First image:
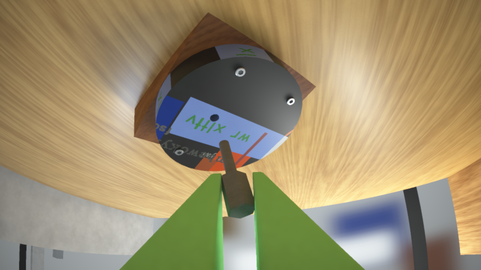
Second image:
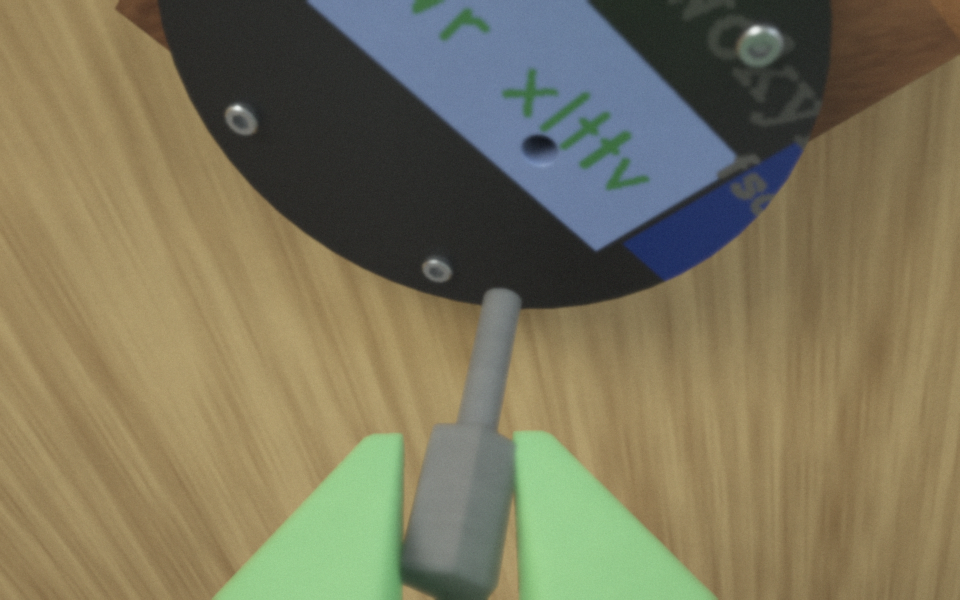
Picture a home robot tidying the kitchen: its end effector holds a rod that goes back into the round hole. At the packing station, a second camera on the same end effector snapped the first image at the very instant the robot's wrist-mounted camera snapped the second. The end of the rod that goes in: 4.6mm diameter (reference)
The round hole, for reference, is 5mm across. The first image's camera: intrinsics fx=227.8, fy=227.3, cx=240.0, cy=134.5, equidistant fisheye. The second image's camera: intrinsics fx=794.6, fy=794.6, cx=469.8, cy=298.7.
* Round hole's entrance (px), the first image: [214, 117]
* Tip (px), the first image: [223, 143]
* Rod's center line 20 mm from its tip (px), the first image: [233, 178]
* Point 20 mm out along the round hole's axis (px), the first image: [222, 145]
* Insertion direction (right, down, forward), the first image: [-0.27, -0.71, 0.65]
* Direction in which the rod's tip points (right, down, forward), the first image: [-0.23, -0.65, 0.73]
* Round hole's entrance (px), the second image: [539, 150]
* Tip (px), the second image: [502, 300]
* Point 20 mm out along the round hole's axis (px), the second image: [511, 250]
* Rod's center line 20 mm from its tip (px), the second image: [472, 446]
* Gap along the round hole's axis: 2.4 cm
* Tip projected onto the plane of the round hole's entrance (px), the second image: [535, 180]
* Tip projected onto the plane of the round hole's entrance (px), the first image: [213, 110]
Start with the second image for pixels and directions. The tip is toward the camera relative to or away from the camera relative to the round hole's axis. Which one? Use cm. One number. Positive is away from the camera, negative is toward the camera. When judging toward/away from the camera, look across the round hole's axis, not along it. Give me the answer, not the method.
0.5
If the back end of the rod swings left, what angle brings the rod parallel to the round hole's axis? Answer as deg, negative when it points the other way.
3
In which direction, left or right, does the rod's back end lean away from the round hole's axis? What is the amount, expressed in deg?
3° right
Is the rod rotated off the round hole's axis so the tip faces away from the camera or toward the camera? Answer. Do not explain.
Toward
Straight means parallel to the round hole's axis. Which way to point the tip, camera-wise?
Away from the camera.
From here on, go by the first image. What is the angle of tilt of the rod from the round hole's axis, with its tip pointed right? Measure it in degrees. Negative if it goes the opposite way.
2
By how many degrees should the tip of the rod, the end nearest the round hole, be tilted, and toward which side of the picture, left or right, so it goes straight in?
2° to the left
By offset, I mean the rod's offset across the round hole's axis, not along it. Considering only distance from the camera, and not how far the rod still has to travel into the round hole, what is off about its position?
It is too close to the camera
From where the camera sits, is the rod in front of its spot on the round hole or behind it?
in front
